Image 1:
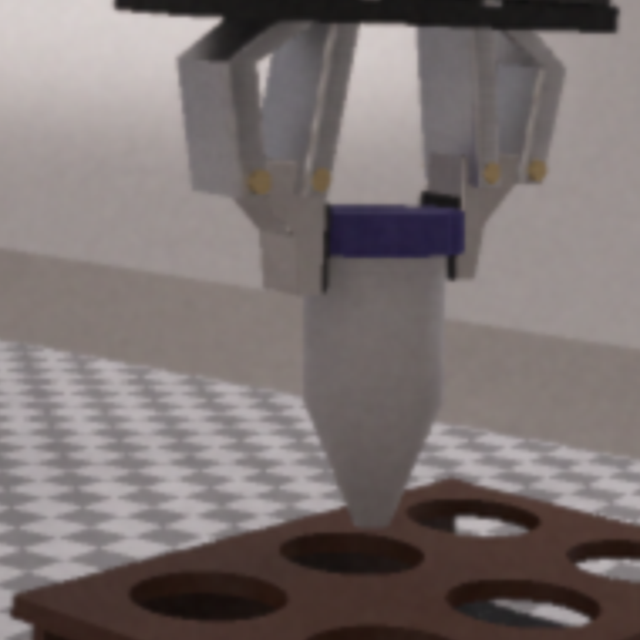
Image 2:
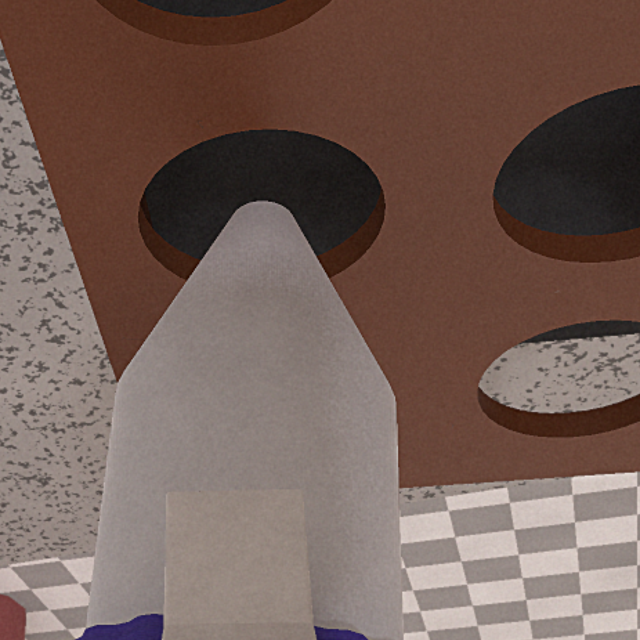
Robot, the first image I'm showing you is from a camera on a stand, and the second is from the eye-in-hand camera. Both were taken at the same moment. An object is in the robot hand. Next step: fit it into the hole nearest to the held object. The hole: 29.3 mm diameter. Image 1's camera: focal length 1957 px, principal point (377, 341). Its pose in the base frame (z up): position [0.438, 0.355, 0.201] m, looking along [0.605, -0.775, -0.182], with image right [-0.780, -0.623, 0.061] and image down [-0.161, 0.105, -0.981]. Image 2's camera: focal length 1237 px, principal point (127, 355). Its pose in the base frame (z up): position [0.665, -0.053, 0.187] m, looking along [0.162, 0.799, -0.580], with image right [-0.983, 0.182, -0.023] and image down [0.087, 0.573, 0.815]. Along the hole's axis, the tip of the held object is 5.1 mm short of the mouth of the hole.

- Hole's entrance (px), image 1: (352, 552)
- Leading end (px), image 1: (371, 524)
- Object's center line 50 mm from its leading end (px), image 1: (374, 278)
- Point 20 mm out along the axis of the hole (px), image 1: (358, 456)
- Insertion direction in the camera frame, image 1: [-0.06, 0.98, 0.18]
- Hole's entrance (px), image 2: (260, 218)
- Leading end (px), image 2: (262, 222)
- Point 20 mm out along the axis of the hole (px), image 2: (267, 355)
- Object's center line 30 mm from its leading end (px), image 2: (252, 447)
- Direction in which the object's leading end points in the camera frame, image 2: [0.10, -0.81, 0.58]
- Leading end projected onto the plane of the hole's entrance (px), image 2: (261, 189)
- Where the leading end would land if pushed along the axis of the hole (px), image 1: (369, 548)
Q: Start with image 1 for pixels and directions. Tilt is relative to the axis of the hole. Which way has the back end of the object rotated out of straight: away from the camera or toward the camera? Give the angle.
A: Away from the camera, 3.4°
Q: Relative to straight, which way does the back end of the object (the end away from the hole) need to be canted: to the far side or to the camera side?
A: Camera side
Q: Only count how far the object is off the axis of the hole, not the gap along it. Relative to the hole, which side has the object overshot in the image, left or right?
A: Right
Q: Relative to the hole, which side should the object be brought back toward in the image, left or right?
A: Left
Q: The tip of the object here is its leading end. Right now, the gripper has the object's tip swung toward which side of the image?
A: Right
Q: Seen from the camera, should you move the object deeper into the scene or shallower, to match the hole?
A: Shallower
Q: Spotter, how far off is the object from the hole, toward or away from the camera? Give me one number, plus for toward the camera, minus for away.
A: -3.7 mm
